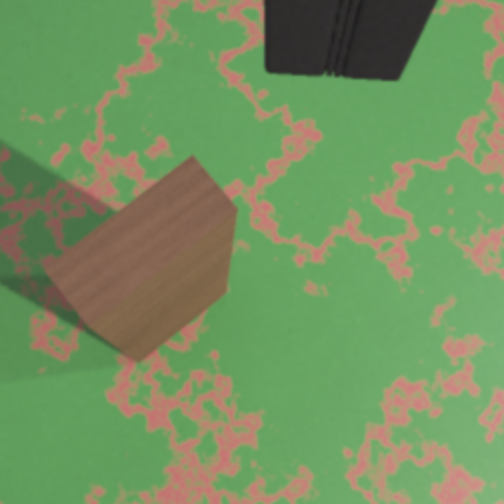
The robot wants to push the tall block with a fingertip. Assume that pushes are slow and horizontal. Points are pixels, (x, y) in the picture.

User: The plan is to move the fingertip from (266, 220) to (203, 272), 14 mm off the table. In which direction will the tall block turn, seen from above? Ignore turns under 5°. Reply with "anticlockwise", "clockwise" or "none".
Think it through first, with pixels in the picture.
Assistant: In the picture, it goes mostly left.
The center of mass is at (159, 284). Projected to the push's height, it's at (167, 306).
The push's line passes through the center of mass.
Pushing left, through the center of mass, slides it with almost no turn.
Answer: none
